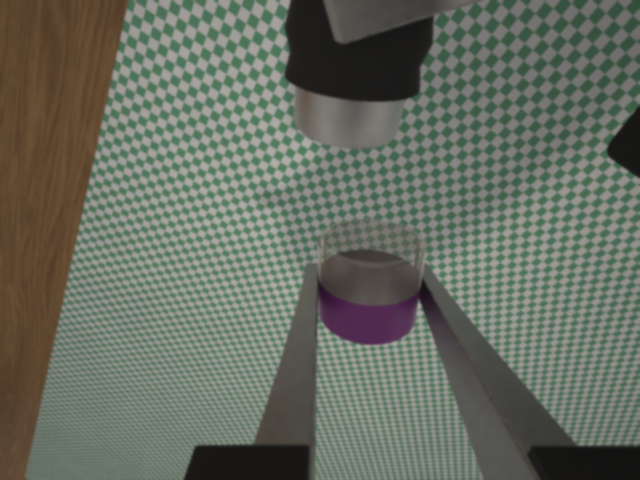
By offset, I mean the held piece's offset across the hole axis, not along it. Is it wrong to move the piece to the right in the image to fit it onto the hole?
No
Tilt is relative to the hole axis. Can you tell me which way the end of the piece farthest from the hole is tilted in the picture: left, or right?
Right
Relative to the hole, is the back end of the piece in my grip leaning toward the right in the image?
Yes
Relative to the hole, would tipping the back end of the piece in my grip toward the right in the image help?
No
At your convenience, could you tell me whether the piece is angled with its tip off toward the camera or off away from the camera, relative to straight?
Away
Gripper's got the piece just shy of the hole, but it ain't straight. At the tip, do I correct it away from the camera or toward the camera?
Toward
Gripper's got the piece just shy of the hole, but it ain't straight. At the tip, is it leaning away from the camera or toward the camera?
Away
